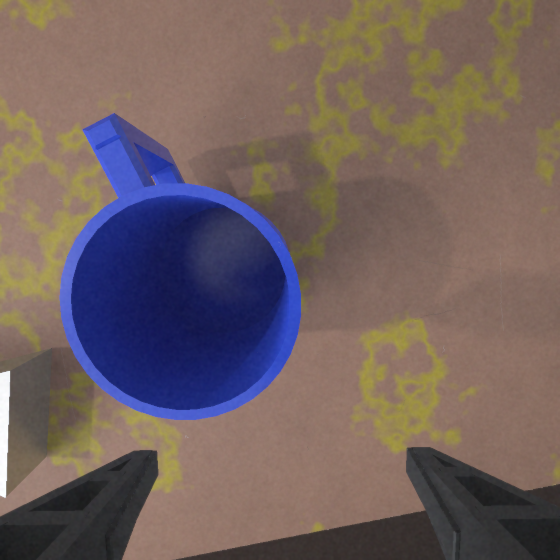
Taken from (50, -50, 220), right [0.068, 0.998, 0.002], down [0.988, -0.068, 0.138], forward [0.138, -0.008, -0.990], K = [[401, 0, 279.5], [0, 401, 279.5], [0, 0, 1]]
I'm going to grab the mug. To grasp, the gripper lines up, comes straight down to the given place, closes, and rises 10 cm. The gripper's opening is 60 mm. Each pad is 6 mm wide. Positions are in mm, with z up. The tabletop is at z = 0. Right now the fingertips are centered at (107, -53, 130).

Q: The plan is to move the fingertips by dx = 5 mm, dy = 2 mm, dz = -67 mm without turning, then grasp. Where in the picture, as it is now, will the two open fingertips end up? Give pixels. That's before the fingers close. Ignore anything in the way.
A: (214, 376) and (360, 374)

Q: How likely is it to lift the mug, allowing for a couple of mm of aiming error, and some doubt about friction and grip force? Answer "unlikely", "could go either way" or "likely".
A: unlikely

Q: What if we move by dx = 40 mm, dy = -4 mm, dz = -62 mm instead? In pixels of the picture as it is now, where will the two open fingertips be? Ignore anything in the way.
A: (205, 463) and (352, 461)
